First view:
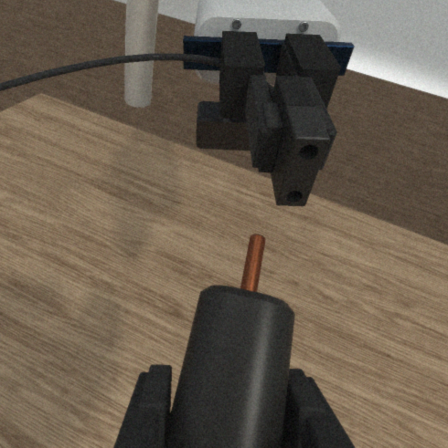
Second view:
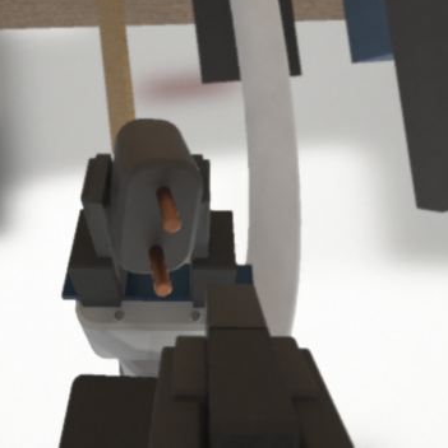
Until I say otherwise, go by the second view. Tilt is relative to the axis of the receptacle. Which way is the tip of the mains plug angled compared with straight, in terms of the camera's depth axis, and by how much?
Away from the camera, 18°

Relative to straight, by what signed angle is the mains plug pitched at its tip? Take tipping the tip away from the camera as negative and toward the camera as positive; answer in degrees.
-18°

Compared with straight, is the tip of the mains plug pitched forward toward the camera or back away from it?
The tip is pitched back away from the camera.

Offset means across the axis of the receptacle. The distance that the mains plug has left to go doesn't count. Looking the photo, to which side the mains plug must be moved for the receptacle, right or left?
Right

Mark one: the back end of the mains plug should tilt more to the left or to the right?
right

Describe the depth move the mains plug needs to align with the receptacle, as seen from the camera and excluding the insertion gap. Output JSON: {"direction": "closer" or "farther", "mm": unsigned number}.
{"direction": "farther", "mm": 12.9}

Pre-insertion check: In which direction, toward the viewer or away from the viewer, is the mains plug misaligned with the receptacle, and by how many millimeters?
Toward the viewer, 12.9 mm

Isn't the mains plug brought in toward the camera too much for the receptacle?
Yes
